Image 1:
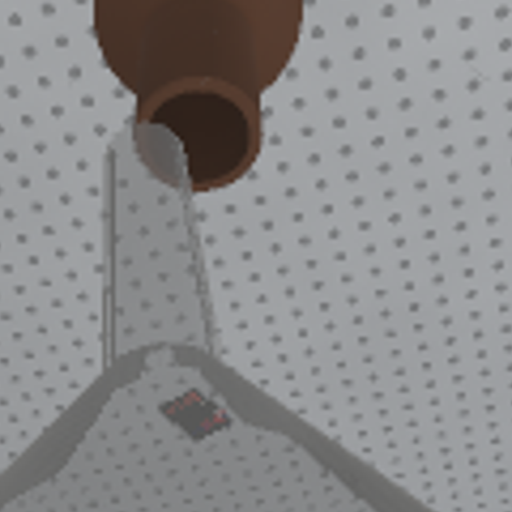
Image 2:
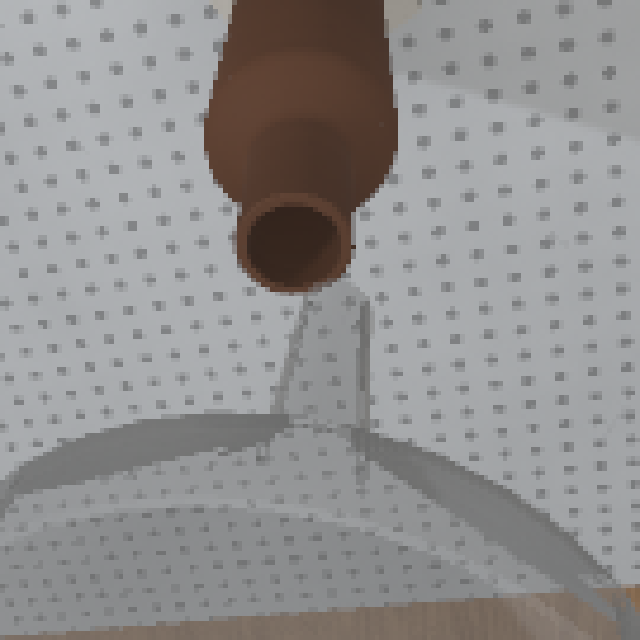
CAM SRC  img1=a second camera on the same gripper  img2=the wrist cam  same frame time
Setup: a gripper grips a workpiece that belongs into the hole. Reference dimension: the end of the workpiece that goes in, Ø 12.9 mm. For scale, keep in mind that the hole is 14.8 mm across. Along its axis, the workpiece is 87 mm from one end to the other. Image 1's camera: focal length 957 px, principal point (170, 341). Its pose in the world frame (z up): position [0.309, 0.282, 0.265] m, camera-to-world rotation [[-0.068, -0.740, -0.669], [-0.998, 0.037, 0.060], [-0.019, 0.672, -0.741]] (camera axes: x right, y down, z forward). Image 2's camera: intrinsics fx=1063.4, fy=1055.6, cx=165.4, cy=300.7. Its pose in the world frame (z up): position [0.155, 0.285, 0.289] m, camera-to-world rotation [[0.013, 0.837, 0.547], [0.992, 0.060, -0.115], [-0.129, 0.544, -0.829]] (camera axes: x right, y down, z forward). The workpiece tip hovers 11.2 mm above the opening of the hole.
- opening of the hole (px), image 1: (198, 138)
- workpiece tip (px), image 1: (144, 155)
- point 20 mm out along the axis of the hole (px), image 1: (198, 219)
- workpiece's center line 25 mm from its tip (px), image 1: (156, 289)
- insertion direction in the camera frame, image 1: [0.02, -0.67, 0.74]
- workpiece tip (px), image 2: (336, 311)
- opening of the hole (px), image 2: (293, 246)
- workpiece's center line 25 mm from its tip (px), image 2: (321, 400)
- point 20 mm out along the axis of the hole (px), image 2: (289, 317)
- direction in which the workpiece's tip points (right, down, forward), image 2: [0.21, -0.45, 0.87]
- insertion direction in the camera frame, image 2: [0.13, -0.54, 0.83]
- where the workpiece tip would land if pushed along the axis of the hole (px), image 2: (335, 272)
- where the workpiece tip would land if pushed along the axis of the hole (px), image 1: (147, 113)

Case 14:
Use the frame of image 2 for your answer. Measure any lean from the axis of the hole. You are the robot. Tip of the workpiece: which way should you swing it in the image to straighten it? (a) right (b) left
b

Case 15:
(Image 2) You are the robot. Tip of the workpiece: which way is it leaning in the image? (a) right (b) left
a

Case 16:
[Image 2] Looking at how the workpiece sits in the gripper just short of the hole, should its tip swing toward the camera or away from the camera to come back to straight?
Its tip should swing 6° toward the camera.

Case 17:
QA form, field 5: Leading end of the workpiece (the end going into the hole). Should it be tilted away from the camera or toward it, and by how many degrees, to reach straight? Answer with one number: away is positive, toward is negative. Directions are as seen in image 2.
-6°

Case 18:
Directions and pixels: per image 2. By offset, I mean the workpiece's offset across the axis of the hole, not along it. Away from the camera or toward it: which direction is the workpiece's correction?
Toward the camera.

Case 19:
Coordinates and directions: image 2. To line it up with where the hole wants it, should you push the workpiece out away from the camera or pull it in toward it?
Pull in

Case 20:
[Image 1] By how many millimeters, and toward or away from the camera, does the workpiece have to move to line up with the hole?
3.6 mm away from the camera.

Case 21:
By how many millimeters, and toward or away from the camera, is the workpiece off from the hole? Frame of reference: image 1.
3.6 mm toward the camera.
